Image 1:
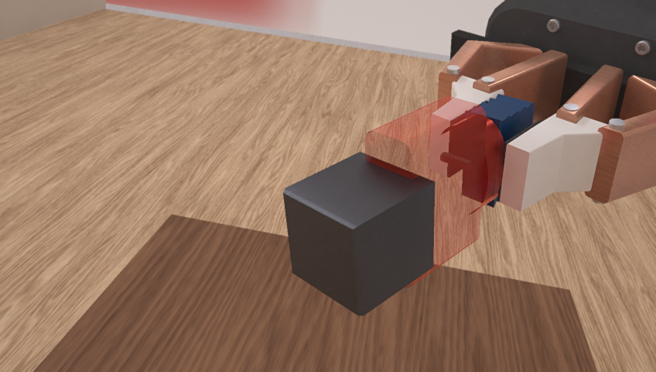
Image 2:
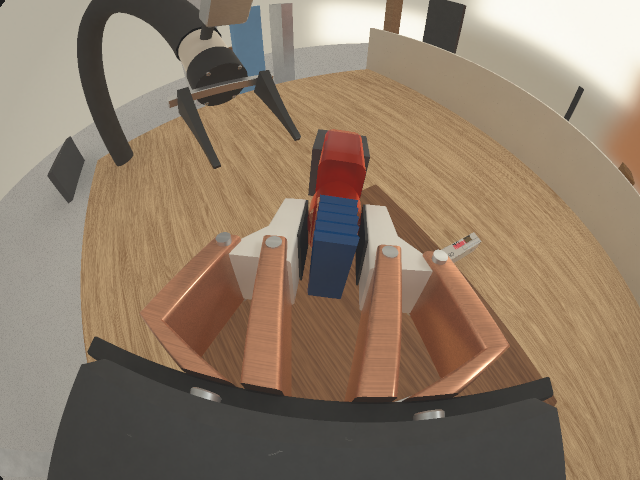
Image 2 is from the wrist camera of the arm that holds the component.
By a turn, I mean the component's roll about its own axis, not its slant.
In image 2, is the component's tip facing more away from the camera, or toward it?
Away
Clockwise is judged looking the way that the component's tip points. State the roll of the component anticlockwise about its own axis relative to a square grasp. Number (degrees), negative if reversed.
-4.3
